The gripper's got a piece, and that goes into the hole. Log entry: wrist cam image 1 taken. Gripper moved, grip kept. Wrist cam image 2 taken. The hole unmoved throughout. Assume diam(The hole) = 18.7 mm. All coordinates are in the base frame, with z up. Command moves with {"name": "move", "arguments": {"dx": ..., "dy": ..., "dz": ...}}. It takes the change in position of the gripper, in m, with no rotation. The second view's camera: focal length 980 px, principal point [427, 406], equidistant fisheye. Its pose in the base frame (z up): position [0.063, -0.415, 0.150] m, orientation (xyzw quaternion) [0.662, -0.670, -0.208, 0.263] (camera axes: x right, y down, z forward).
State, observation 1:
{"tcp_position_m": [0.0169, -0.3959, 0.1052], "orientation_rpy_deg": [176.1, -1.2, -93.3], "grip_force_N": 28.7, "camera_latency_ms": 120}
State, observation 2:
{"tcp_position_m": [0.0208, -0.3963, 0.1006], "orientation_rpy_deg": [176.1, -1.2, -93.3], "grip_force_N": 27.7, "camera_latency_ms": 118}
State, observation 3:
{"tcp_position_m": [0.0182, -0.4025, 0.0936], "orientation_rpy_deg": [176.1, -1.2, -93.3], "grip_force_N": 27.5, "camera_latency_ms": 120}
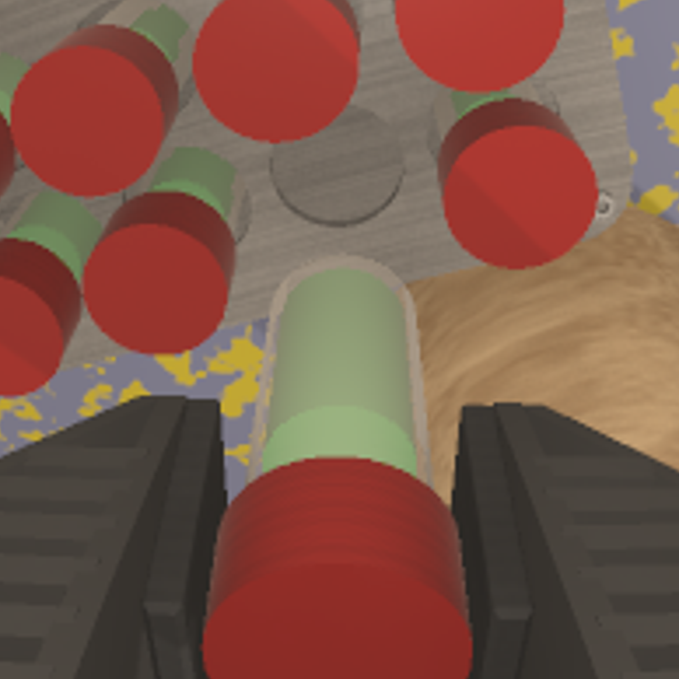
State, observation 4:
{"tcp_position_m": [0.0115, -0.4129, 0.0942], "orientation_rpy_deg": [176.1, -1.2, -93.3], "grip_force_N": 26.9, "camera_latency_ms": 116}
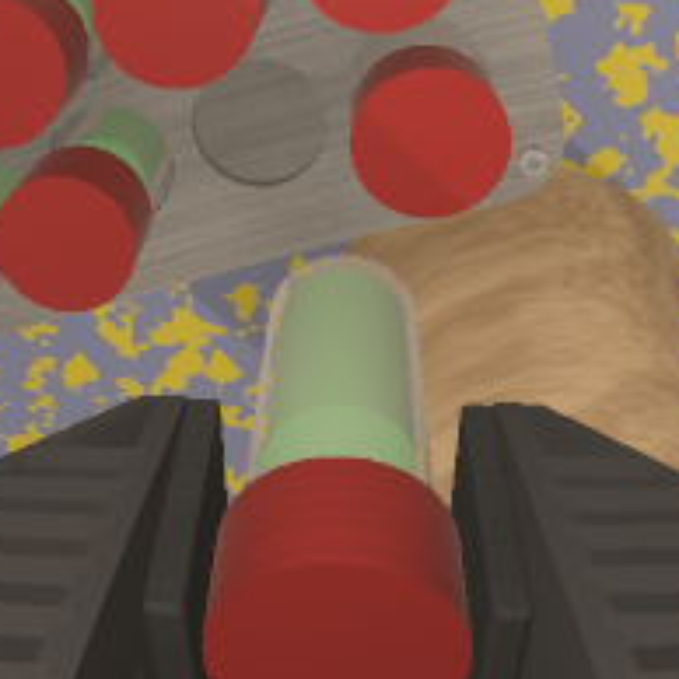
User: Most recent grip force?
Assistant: 26.9 N
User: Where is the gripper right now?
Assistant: [0.0115, -0.4129, 0.0942]
